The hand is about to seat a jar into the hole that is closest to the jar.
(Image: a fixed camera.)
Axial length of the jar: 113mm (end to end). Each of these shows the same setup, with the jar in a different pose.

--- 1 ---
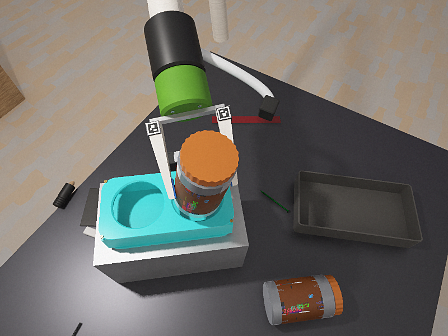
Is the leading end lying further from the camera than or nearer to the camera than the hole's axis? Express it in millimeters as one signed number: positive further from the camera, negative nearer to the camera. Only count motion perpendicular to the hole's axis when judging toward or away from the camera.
-9.3
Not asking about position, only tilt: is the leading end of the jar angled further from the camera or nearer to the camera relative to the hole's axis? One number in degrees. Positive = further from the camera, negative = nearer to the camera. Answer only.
5
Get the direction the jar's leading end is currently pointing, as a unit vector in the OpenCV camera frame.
[-0.19, 0.45, 0.87]

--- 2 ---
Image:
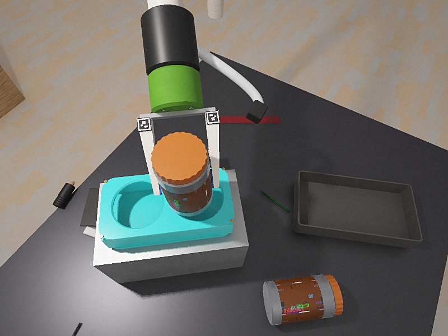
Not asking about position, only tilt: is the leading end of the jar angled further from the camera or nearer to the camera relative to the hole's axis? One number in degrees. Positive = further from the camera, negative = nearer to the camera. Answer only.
3
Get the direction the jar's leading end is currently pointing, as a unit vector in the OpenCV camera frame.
[0.01, 0.47, 0.88]

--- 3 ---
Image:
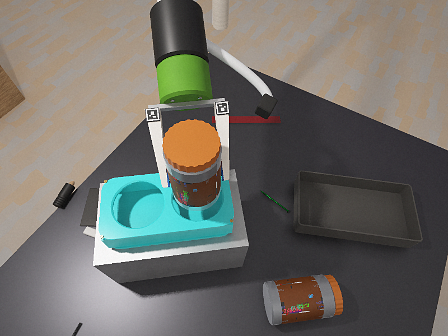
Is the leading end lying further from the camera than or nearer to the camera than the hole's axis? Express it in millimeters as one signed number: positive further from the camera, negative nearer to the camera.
-0.1
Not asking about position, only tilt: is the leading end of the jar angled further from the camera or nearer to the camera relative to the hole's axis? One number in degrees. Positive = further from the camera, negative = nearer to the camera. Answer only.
1
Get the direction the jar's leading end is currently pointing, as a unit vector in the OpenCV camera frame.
[-0.02, 0.51, 0.86]

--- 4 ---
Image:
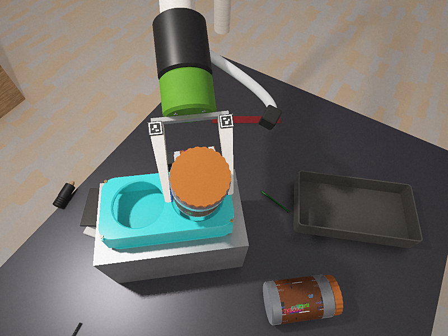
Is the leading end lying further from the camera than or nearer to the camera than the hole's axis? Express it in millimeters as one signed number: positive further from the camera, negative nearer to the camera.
-7.3
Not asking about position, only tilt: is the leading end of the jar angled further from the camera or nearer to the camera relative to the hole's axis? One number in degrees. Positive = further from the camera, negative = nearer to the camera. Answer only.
18
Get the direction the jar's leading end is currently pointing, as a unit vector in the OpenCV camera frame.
[-0.10, 0.24, 0.96]

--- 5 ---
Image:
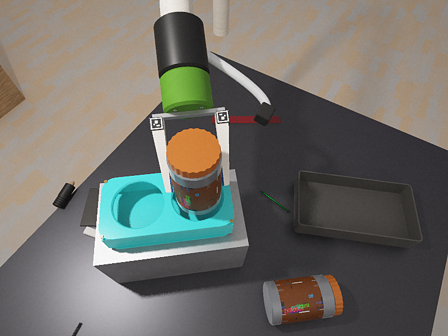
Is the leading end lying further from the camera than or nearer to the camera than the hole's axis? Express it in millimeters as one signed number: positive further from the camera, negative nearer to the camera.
2.4
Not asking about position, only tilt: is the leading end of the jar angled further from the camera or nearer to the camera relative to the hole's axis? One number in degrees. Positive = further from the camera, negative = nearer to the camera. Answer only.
0
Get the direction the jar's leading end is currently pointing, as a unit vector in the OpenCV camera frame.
[-0.01, 0.53, 0.85]

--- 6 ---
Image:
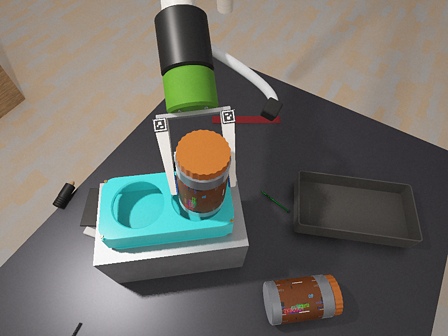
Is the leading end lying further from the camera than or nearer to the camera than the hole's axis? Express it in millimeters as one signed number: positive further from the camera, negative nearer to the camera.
-1.7
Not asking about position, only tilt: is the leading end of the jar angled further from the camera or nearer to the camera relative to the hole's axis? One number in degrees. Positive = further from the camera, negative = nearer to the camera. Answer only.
0
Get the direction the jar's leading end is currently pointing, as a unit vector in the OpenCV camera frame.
[-0.08, 0.53, 0.84]

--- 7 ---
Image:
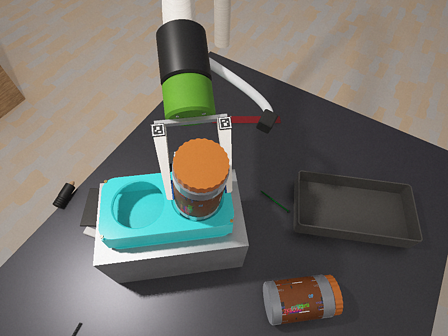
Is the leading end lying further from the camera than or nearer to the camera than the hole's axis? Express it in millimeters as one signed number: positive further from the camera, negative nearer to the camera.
-4.5
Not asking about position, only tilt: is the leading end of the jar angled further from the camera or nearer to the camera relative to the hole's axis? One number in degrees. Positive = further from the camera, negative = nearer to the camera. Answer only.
6
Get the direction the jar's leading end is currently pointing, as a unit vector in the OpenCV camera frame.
[-0.11, 0.43, 0.89]

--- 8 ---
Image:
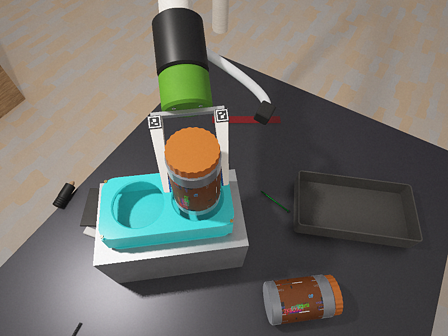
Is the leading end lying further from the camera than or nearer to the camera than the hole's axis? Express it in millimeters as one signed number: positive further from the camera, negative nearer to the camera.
0.0
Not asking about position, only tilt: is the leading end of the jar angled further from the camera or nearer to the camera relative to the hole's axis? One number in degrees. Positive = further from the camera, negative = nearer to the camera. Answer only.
0
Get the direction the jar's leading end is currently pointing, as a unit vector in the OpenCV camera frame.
[-0.02, 0.52, 0.85]
